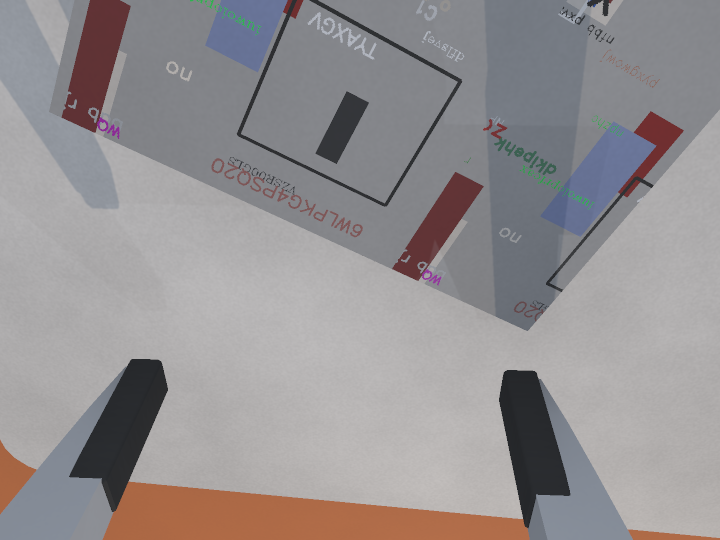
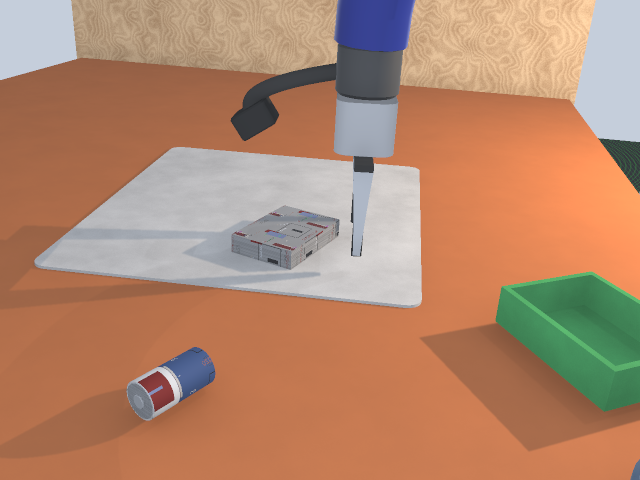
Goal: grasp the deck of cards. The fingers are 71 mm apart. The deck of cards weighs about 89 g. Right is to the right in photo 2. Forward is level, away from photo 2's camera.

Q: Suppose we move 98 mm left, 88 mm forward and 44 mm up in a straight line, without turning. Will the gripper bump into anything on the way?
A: No
